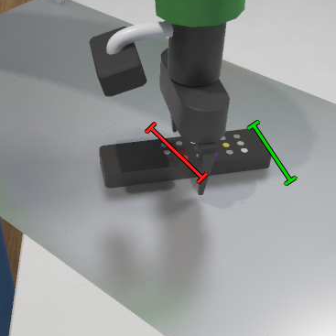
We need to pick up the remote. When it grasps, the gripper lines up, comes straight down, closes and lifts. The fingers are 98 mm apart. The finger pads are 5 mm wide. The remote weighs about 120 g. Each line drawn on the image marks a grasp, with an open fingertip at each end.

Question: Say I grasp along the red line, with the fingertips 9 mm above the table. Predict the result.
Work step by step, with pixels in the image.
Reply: Open fingertips: (150, 127) and (202, 177)
Way in: clear.
The fingers overlap it by 10 mm from their tips.
Width at the pads: 50 mm
Once gripped, the pads press on it about 20° from head-on.
Weight: about 120 g
Center of mass: (185, 156), 4 mm horizontally from the middle of where it's gripped
The pads can hold that.
Answer: It's held firmly, and lifts cleanly.
